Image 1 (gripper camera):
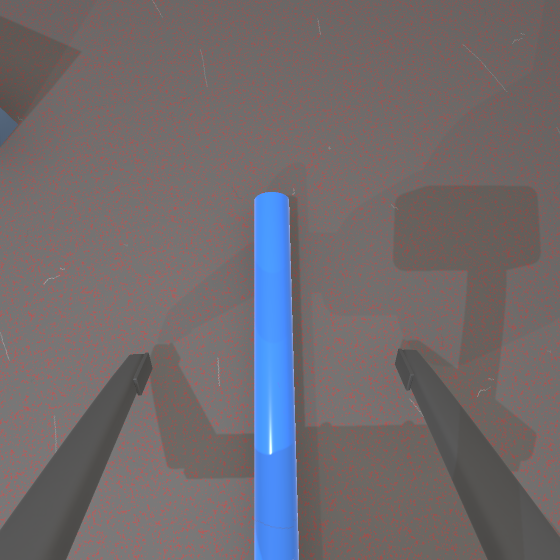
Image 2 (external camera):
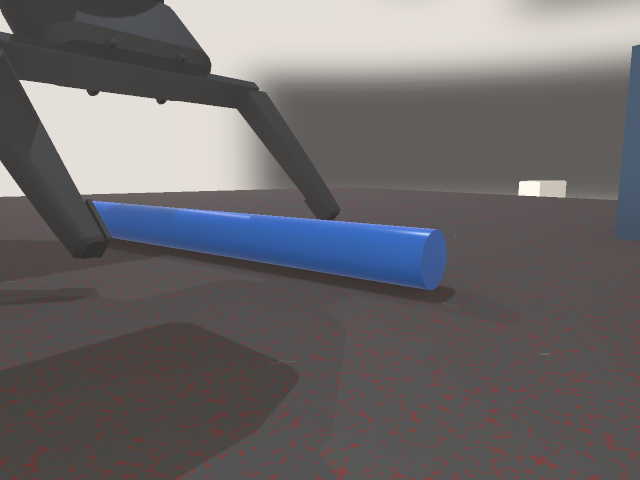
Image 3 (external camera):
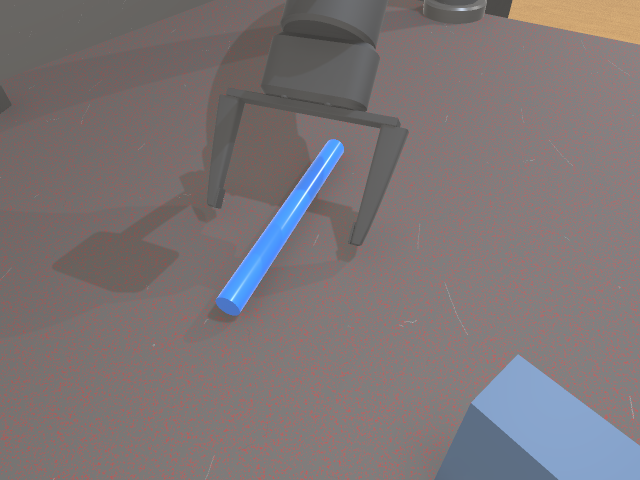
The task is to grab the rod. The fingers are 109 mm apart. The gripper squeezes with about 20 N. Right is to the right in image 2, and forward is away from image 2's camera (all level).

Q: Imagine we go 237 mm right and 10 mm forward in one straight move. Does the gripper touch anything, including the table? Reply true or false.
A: true
